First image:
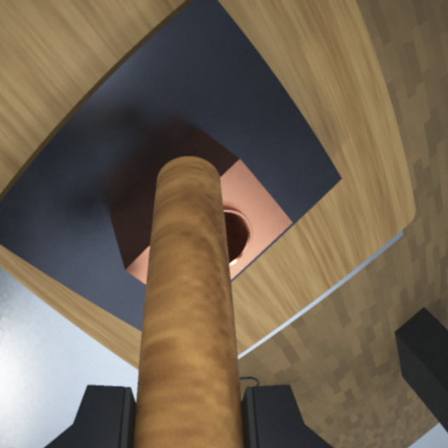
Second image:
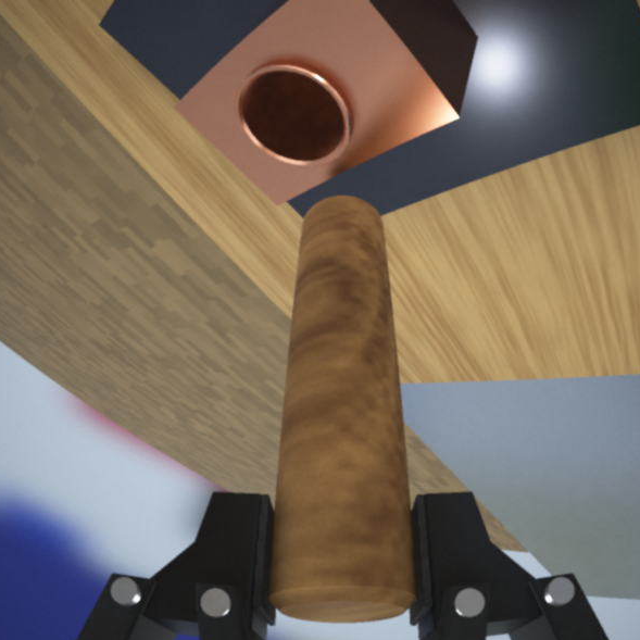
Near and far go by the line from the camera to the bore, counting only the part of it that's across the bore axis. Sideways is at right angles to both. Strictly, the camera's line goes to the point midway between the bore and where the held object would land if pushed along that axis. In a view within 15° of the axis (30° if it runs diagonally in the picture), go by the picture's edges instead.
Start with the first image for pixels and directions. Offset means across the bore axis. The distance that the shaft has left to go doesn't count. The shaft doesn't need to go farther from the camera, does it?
Yes, it does.

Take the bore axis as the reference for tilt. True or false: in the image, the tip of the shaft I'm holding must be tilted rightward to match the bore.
False

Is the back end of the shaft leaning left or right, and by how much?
Left, 21°

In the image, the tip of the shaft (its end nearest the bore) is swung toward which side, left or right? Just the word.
right
